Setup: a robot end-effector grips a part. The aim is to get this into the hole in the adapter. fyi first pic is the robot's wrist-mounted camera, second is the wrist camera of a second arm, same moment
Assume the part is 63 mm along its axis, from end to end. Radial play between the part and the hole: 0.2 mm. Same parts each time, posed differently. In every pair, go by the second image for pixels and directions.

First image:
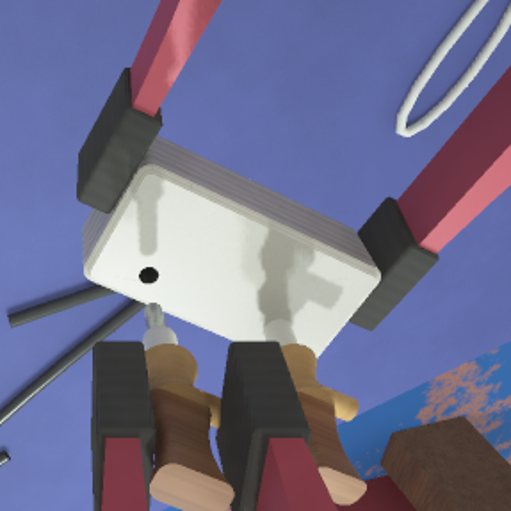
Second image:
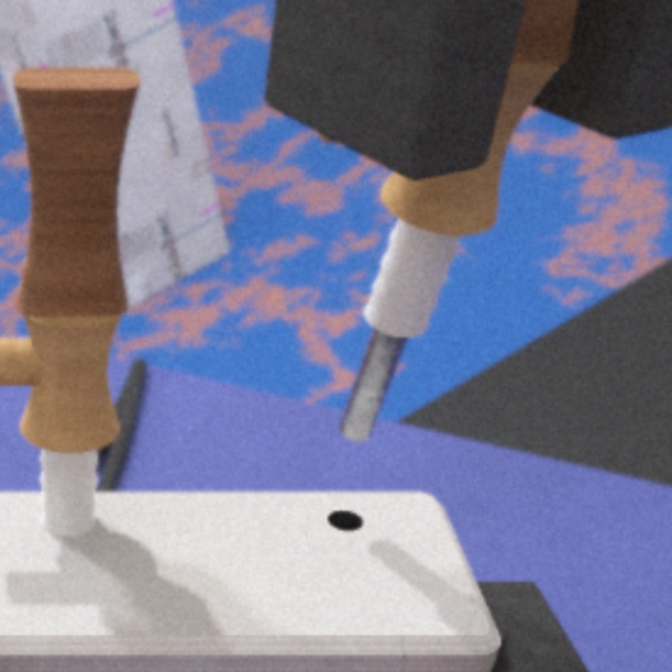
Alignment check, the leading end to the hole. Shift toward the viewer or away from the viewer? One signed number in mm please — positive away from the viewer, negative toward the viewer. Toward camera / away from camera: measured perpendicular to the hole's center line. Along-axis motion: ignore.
-1.1
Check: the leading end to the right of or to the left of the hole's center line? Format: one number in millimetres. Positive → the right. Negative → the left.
-1.0
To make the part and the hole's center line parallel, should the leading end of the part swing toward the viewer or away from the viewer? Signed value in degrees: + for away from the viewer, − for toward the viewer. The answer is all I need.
-7
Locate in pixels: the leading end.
(354, 430)

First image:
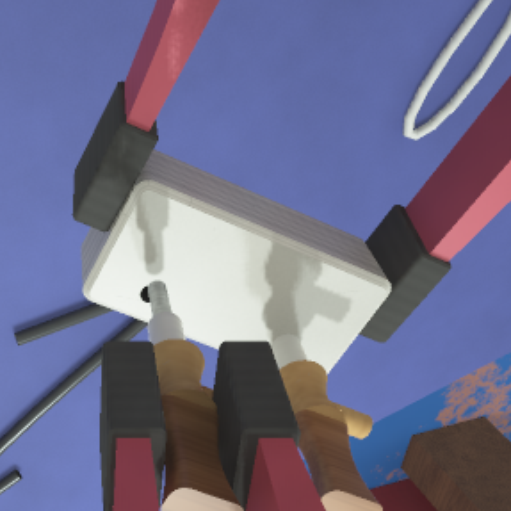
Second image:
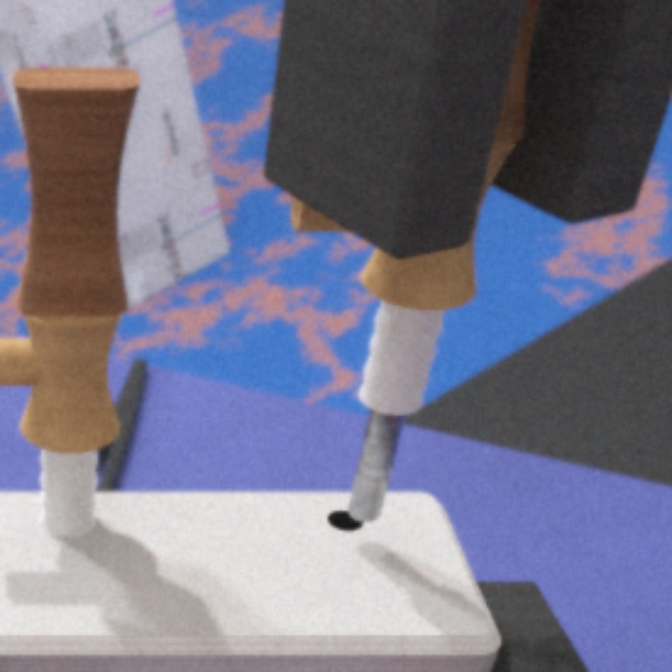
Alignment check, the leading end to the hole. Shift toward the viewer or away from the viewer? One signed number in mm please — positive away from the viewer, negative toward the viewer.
3.1
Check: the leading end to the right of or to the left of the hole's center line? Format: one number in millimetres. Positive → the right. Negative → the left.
1.8
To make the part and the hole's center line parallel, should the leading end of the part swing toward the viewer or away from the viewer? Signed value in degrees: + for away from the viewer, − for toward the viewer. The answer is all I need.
-1
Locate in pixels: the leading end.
(363, 512)
